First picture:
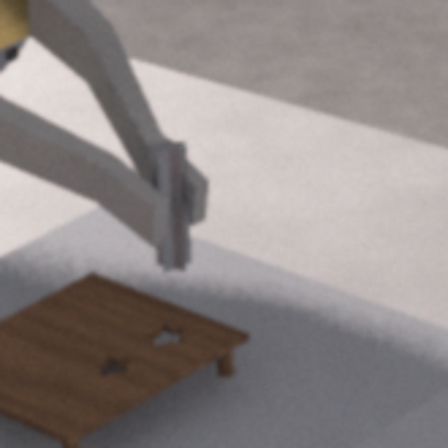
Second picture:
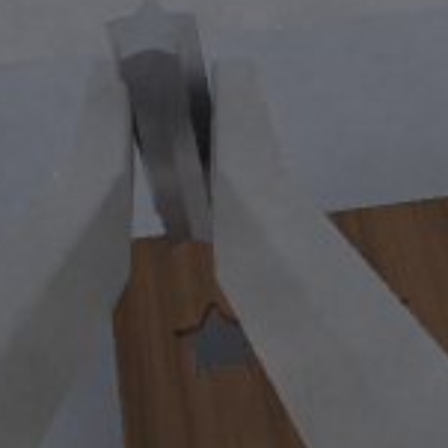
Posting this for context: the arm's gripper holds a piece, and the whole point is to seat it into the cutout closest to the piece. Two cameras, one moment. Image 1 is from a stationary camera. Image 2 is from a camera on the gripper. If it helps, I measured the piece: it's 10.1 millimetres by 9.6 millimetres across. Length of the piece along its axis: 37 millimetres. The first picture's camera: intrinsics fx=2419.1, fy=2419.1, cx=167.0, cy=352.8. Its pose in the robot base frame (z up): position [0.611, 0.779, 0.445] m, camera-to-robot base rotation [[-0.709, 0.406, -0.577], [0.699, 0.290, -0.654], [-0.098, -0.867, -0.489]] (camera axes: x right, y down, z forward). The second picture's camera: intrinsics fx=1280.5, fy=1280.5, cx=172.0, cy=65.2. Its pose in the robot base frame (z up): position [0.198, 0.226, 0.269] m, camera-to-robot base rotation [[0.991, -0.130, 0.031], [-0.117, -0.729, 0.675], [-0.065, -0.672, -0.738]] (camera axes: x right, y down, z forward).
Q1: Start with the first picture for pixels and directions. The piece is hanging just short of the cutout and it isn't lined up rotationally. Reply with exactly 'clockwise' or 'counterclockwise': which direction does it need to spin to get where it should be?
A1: counterclockwise
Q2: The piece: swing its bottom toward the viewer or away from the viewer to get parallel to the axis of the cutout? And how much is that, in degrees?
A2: 3 deg away
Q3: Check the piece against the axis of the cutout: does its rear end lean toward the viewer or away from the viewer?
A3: away
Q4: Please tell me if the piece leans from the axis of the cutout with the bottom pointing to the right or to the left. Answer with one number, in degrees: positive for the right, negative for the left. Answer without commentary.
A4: -3
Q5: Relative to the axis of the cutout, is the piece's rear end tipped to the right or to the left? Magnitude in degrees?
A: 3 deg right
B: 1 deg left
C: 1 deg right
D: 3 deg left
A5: A
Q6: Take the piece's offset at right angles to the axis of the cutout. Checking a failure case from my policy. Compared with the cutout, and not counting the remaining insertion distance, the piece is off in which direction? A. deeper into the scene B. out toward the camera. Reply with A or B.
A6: B
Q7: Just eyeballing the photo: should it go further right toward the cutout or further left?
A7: It should go further left.
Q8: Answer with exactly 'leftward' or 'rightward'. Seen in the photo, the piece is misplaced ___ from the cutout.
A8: rightward
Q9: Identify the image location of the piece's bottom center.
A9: (174, 265)
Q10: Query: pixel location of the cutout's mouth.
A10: (166, 334)
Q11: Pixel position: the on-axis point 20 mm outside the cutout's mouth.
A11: (159, 273)
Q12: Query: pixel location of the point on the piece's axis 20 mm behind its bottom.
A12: (171, 200)
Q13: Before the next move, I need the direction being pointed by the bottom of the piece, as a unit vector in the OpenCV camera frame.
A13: [0.04, 0.90, 0.44]
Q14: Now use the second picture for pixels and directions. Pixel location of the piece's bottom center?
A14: (192, 219)
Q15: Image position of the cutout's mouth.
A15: (218, 338)
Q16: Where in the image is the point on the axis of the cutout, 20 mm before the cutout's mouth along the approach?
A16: (212, 259)
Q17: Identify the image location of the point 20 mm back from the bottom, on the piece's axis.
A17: (171, 123)
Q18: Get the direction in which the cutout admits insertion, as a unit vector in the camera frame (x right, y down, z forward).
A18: [0.07, 0.67, 0.74]
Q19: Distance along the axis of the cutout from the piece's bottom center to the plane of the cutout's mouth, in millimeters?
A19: 23.2 mm
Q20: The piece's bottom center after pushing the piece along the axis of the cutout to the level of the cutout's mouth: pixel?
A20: (201, 313)
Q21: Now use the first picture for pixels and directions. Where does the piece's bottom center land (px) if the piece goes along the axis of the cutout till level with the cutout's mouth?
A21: (181, 336)
